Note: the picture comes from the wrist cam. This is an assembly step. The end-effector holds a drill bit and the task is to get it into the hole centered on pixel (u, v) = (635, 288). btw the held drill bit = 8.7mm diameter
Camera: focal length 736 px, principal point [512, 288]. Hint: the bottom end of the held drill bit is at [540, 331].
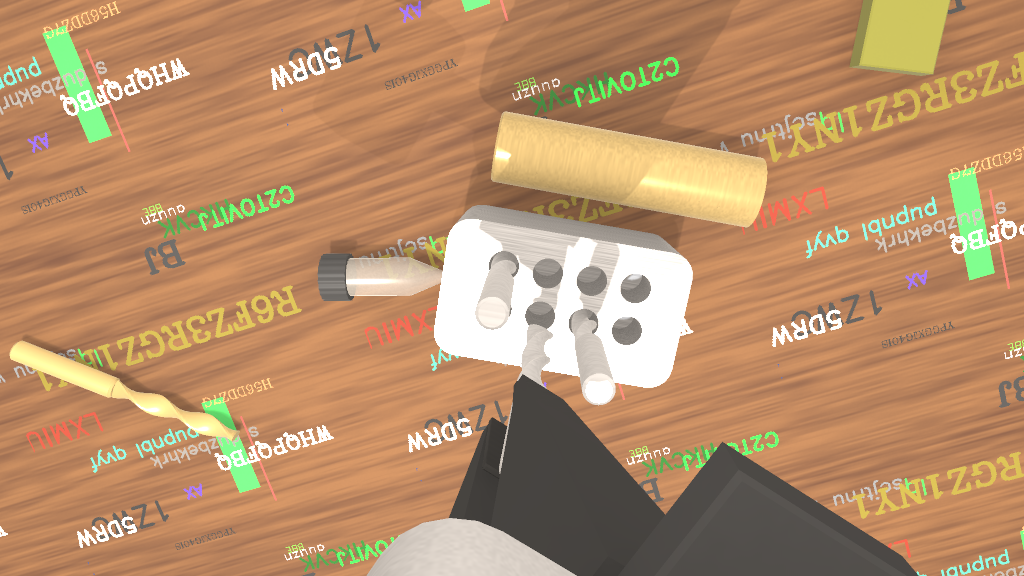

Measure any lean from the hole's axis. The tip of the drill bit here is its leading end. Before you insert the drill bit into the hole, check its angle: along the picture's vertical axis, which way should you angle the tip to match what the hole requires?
Down
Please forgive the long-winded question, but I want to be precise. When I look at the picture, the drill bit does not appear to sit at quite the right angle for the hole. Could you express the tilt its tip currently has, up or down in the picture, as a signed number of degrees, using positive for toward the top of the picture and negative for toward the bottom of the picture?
+4°
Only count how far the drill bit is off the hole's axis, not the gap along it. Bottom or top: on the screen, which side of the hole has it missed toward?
bottom
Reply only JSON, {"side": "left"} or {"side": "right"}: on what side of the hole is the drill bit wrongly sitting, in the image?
{"side": "left"}
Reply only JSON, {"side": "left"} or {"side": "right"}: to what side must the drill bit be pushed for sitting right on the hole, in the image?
{"side": "right"}
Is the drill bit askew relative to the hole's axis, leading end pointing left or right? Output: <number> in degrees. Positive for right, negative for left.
+3
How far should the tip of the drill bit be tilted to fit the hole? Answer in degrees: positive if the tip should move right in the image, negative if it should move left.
-3°
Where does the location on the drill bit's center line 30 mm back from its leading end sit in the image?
[535, 366]
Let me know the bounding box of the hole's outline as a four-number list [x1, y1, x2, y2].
[620, 273, 650, 303]
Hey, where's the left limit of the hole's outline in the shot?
[620, 288]
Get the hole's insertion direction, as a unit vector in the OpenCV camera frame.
[0.03, -0.21, 0.98]
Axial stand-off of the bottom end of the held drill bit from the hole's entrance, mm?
Can't tell exactly when looking along the axis: about 6 to 33 mm. A side view would help.
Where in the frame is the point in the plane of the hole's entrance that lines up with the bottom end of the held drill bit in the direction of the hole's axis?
[540, 319]
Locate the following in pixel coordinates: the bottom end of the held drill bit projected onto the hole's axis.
[641, 298]
